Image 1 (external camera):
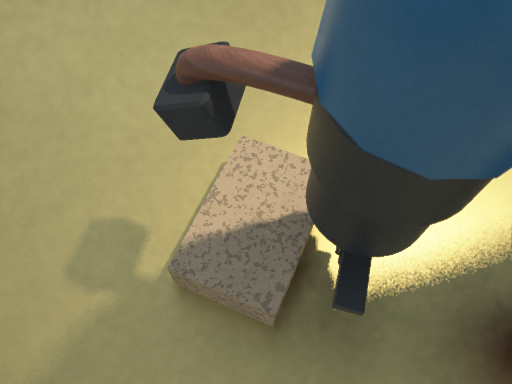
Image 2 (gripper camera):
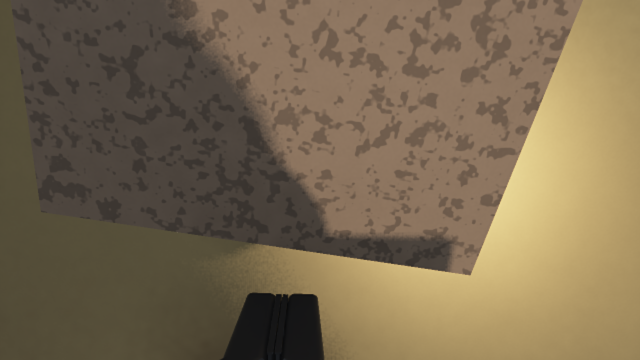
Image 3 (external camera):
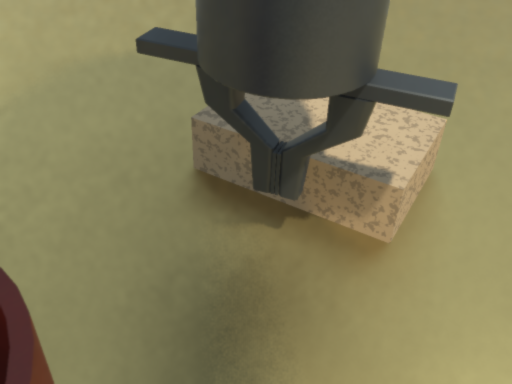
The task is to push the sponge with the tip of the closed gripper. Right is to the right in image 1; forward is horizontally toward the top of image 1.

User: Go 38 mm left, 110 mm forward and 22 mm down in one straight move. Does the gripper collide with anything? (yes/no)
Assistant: yes
